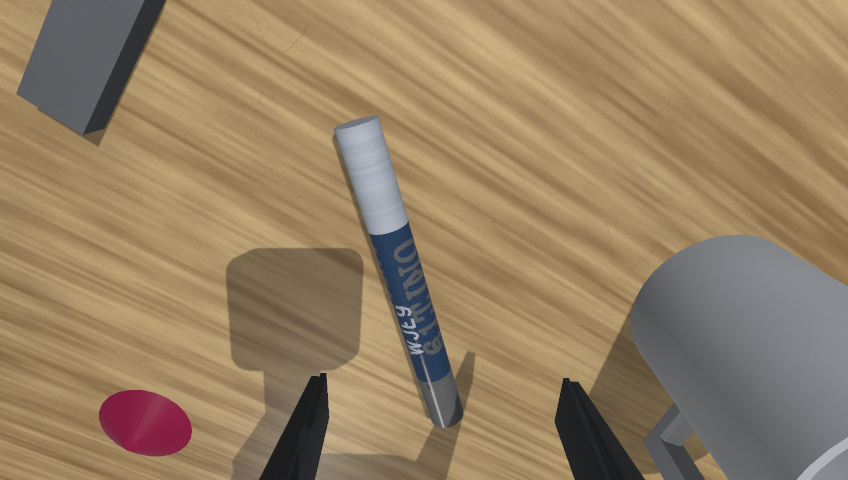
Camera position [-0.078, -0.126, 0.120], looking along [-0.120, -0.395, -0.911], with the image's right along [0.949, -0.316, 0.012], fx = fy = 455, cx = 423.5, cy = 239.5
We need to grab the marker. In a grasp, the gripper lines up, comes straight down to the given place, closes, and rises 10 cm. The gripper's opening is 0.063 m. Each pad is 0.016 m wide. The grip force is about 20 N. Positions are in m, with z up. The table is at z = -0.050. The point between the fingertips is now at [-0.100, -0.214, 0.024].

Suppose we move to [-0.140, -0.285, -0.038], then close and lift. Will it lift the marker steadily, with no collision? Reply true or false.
false
